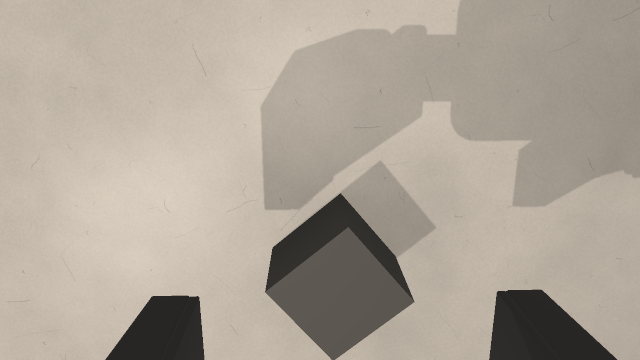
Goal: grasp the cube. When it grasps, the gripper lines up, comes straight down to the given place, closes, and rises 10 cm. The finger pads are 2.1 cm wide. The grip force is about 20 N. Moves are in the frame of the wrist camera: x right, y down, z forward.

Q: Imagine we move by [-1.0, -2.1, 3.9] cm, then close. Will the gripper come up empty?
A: Yes.
